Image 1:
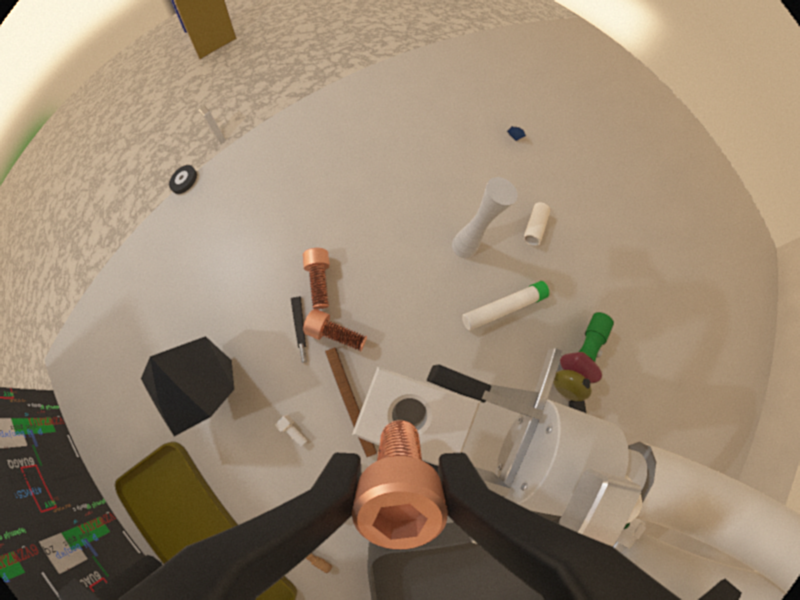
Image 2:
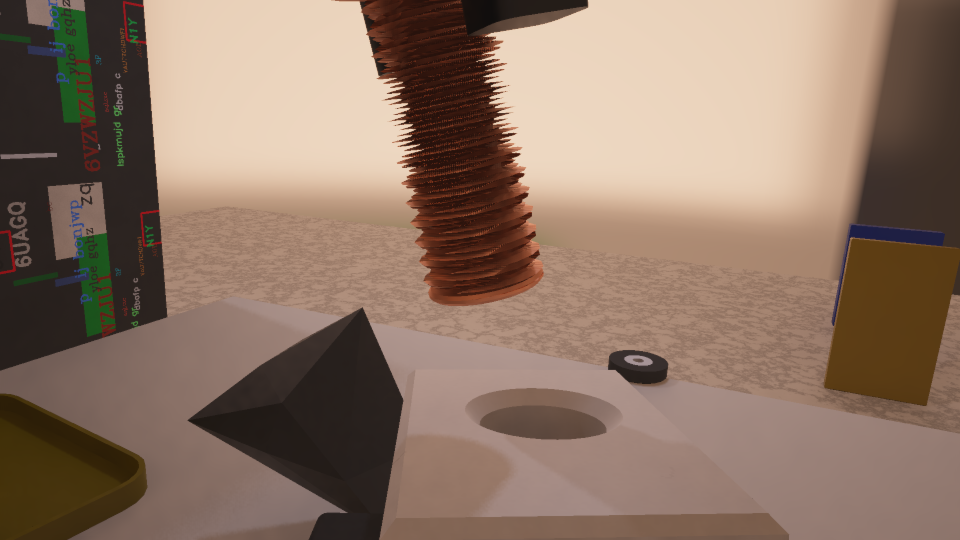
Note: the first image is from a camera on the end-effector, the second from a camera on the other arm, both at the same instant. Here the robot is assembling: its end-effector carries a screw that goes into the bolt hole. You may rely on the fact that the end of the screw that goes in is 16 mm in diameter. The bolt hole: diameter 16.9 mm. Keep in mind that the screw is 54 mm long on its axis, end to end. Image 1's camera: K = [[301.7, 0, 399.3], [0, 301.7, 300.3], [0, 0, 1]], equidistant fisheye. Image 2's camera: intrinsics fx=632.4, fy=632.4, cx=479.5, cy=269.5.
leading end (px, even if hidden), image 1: (399, 436)
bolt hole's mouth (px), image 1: (409, 415)
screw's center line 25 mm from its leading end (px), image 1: (399, 467)
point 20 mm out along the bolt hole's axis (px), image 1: (408, 421)
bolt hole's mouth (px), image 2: (543, 410)
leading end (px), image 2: (486, 286)
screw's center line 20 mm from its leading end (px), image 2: (455, 134)
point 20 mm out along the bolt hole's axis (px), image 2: (547, 261)
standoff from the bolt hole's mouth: 16.6 mm
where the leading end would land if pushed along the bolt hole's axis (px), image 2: (484, 408)
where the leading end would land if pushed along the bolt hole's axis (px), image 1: (401, 430)
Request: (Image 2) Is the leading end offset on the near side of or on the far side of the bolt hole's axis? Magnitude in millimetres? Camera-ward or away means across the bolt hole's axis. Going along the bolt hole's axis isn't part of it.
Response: 0.0 mm
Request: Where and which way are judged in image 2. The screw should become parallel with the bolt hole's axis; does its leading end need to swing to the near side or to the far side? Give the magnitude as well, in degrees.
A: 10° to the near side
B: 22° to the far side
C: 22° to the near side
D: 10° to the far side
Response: A
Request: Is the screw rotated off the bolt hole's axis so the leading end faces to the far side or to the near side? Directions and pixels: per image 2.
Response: far side
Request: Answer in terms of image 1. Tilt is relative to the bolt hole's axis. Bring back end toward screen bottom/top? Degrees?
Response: Toward screen top, 15°
